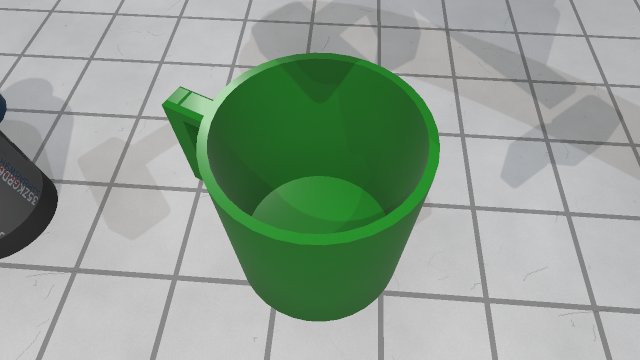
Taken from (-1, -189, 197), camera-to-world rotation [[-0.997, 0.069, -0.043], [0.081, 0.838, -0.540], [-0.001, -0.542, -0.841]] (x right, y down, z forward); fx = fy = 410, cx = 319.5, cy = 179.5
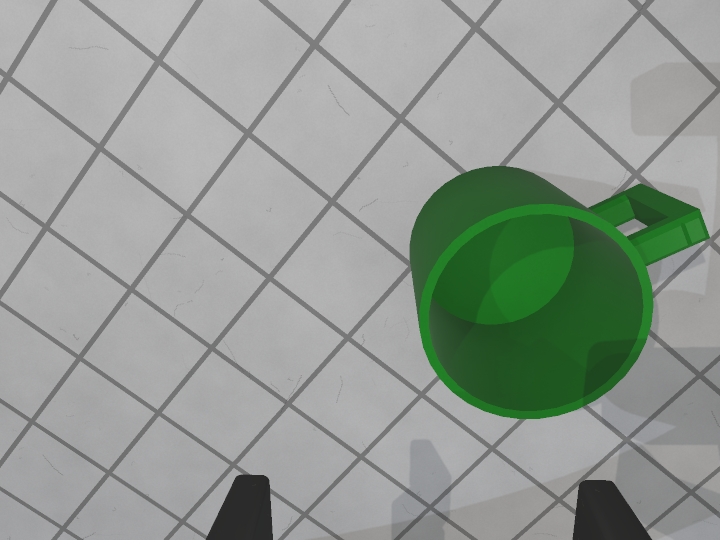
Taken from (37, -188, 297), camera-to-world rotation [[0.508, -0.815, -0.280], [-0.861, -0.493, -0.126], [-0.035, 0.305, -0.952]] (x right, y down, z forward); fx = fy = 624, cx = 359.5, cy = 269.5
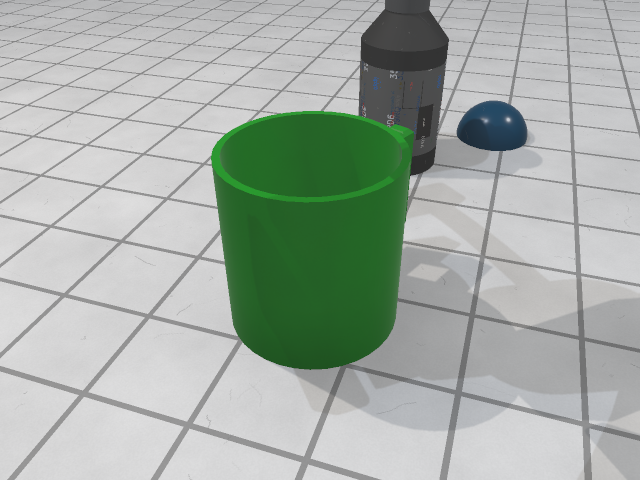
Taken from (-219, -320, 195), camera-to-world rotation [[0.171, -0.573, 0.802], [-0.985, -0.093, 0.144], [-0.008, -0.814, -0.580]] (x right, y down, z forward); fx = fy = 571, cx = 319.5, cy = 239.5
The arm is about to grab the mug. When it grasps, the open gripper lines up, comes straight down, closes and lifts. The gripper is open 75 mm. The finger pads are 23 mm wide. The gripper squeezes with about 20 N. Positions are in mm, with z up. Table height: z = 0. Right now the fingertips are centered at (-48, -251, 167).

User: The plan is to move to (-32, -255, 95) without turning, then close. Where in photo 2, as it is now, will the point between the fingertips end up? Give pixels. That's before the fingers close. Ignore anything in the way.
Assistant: (444, 347)

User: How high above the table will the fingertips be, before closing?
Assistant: 95 mm

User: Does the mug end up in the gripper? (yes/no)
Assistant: no
